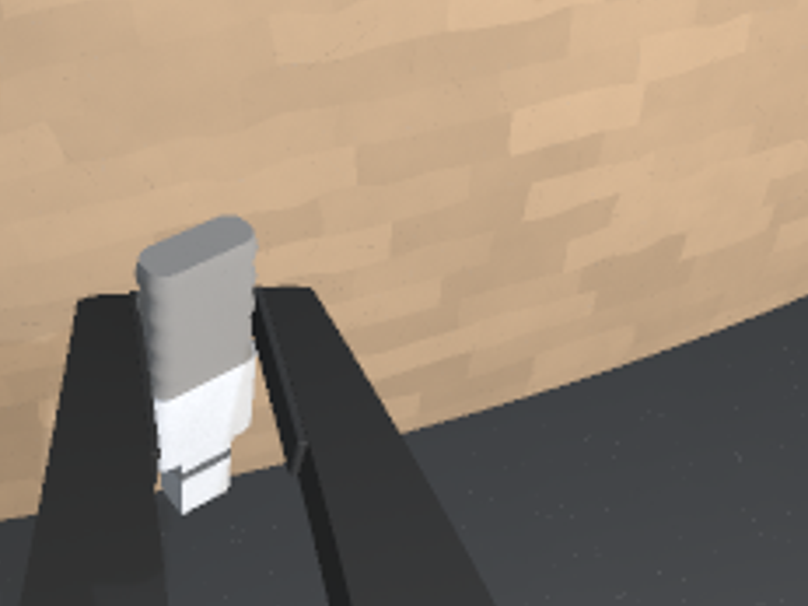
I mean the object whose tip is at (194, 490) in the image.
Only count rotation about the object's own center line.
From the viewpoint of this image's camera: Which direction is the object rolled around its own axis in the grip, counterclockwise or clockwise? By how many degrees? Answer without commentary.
counterclockwise, 25.3 degrees
